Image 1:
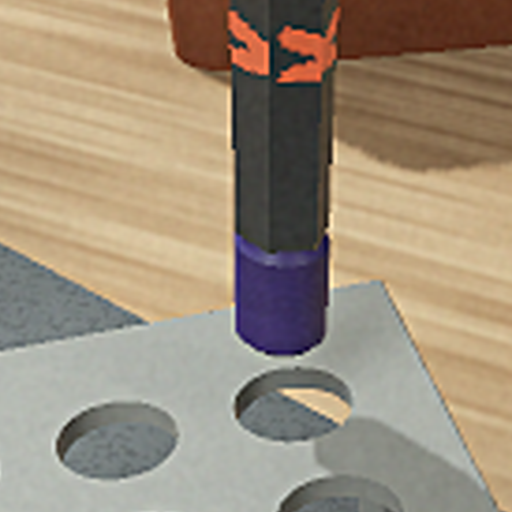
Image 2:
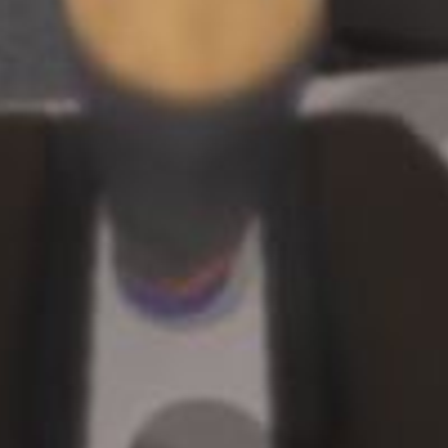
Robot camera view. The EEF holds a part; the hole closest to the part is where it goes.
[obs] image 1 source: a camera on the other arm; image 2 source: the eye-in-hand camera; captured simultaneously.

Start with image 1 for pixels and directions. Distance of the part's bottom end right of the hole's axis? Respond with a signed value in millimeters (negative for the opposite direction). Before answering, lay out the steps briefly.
Leading end at (281, 336), hole at (293, 403)
Gap along the axis ≈ 6.8 mm
Pushed straight in, it lands at (288, 399)
Its miss has a component of 4.6 px left
Scale that way ≈ 10.71 px/mm
Offset = 4.6 / 10.71 = 0.4 mm
Answer: -0.4
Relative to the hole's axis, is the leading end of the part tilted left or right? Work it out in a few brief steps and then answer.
Leading end at (281, 336)
20 mm back along its center line: (283, 115)
If it were straight, that would be at (255, 115)
The difference has a component of 28.1 px right
At about 12.77 px/mm, that's 28.1 / 12.77 = 2.2 mm
Its rear end leans asin(2.2 / 20) = 6° that way, so its leading end points left
Answer: left
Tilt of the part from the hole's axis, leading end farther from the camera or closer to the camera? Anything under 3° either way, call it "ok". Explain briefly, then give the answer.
Leading end at (281, 336)
20 mm back along its center line: (283, 115)
If it were straight, that would be at (255, 115)
The difference has a component of 0.0 px closer to the camera
At about 6.42 px/mm, that's 0.0 / 6.42 = 0.0 mm
Its rear end leans asin(0.0 / 20) = 0° that way
Answer: ok
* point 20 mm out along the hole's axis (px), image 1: (270, 201)
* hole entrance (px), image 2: (182, 261)
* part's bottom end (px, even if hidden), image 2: (172, 266)
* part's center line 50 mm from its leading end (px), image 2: (179, 163)
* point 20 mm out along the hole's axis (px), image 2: (183, 263)
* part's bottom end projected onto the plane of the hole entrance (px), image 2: (173, 265)
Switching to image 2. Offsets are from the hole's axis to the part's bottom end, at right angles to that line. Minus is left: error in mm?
-0.7 mm
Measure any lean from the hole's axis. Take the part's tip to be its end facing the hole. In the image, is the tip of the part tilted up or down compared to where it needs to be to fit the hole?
down
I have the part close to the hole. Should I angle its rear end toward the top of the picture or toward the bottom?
Bottom
